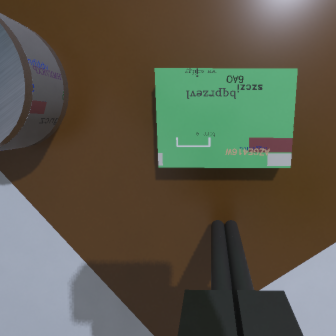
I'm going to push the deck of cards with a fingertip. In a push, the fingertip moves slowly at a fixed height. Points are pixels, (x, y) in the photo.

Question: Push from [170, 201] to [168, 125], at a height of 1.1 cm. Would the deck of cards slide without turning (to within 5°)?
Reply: No.
